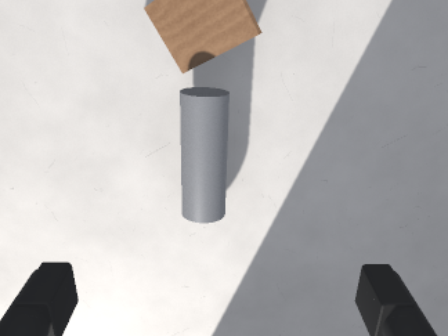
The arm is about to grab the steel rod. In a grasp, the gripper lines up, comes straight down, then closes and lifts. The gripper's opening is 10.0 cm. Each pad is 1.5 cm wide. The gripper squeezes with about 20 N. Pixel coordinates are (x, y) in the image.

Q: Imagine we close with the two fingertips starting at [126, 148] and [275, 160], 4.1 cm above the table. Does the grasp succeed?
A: No
